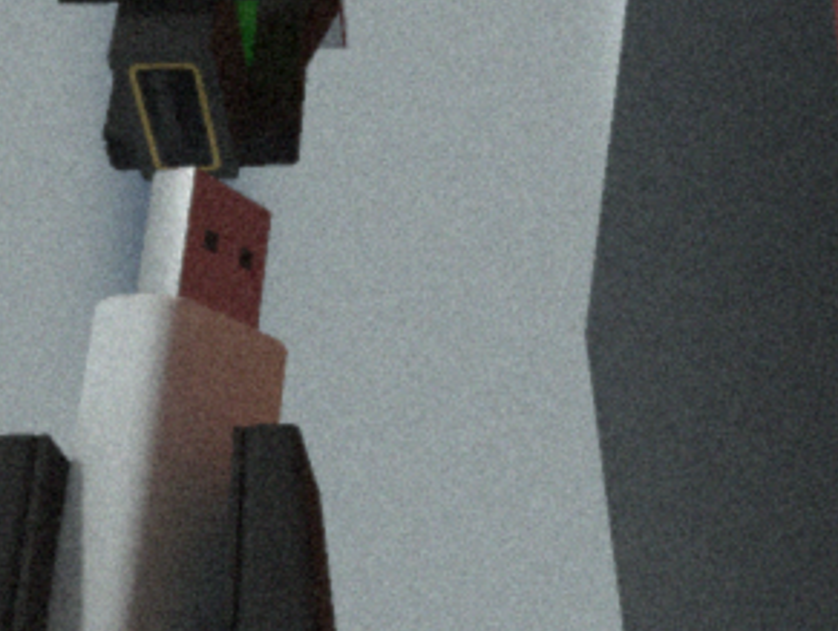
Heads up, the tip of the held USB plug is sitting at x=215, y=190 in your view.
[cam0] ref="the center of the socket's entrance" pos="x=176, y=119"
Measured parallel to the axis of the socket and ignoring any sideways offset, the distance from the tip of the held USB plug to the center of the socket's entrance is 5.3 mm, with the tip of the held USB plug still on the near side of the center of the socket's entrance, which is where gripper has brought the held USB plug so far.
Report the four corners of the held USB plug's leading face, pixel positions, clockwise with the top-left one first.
x=152, y=169, x=196, y=164, x=273, y=210, x=232, y=214
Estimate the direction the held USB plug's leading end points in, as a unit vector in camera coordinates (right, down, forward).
[0.05, -0.94, 0.34]
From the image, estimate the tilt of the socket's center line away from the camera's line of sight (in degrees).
46°
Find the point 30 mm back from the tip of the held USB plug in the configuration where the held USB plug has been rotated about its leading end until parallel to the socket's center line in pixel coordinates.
x=178, y=497
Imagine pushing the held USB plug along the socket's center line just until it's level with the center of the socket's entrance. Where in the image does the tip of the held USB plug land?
x=220, y=147
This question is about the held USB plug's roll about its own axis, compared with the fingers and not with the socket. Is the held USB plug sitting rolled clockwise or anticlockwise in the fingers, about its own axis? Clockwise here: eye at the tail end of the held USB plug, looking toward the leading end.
anticlockwise
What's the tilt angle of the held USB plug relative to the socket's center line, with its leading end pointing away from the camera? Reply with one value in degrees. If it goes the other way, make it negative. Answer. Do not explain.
-22
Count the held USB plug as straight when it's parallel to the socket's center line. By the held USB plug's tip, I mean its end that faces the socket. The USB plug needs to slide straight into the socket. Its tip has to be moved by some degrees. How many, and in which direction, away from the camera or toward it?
22 degrees, away from the camera.
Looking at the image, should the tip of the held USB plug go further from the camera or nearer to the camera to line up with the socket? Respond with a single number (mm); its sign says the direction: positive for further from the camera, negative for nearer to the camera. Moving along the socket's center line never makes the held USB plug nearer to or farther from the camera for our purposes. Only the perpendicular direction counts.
-3
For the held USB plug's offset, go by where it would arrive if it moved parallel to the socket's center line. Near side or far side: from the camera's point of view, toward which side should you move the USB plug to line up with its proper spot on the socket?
Near side
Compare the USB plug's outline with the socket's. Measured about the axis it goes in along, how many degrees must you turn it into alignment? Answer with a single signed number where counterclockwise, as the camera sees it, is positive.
-24 degrees
